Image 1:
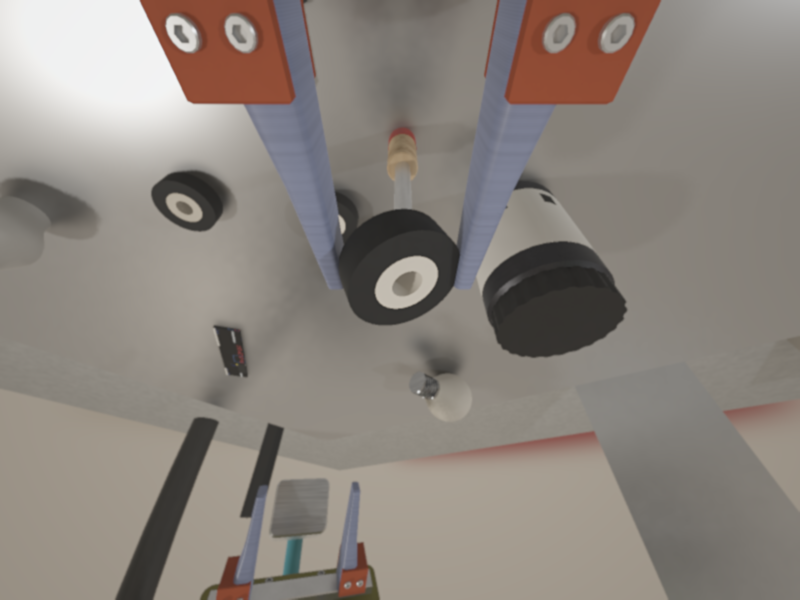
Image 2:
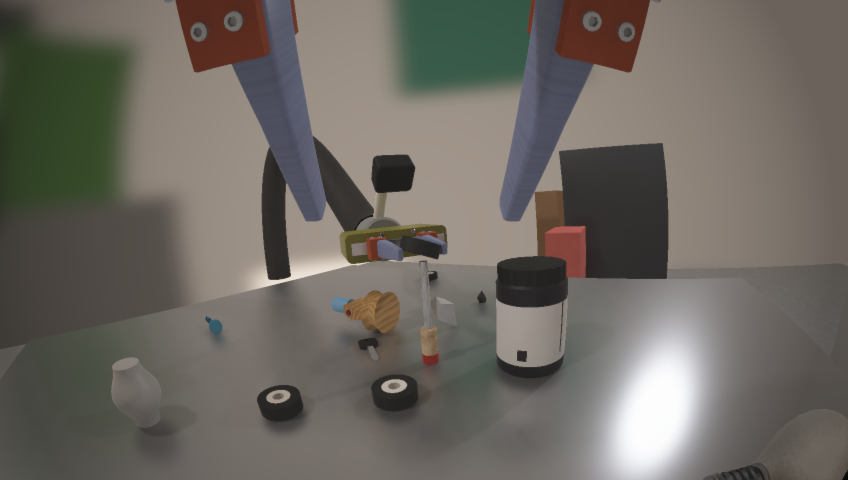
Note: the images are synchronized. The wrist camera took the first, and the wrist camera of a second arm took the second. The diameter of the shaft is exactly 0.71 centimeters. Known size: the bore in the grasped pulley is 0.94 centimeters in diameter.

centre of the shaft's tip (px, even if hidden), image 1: [403, 249]

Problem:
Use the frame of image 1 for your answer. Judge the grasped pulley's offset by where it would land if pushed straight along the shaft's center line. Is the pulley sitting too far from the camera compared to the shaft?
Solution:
No

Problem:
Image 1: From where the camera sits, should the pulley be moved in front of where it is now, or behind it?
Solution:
behind
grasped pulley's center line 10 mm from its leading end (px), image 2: [421, 242]
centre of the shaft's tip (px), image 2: [423, 261]
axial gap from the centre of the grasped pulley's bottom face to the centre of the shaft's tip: 6 mm
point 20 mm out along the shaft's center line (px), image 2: [421, 237]
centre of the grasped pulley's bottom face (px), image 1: [392, 259]
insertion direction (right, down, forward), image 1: [0.00, -0.75, 0.66]
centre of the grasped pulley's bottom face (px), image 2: [418, 254]

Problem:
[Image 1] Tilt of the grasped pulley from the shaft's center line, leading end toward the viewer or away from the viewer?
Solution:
away

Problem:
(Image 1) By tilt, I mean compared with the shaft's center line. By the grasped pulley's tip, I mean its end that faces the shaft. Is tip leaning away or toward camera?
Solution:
away

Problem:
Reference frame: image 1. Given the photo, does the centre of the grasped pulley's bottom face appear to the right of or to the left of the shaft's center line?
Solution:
left

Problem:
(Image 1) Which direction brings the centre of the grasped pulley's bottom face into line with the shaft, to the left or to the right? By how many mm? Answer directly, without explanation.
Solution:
right, 4 mm
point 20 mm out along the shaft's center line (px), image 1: [404, 293]
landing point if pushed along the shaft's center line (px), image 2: [418, 261]
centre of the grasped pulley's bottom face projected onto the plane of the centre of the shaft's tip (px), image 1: [392, 247]

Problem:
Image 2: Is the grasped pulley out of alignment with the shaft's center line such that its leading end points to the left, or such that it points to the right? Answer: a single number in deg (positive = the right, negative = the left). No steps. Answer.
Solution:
-20

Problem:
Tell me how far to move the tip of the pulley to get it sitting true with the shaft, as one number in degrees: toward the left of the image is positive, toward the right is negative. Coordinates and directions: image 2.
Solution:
-20°
